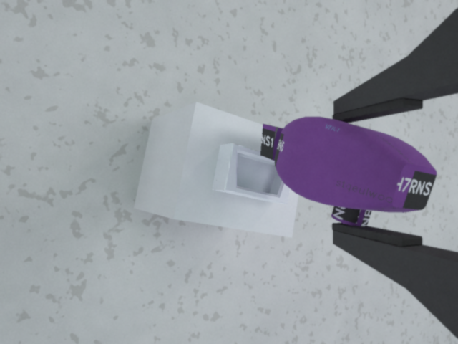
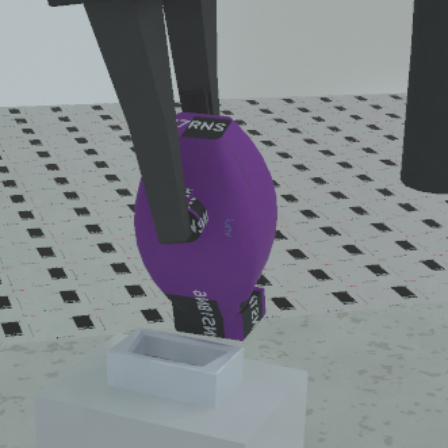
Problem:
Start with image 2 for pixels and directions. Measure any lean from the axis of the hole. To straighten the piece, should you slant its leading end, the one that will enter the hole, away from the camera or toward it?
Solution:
toward

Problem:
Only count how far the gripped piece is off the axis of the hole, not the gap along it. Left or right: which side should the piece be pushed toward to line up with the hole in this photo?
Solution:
left

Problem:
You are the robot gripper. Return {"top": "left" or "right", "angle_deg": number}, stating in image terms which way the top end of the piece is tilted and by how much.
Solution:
{"top": "left", "angle_deg": 6}

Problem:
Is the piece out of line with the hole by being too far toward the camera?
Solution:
No

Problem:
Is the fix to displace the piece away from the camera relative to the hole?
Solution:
No

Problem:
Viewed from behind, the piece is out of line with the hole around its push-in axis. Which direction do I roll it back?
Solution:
Clockwise
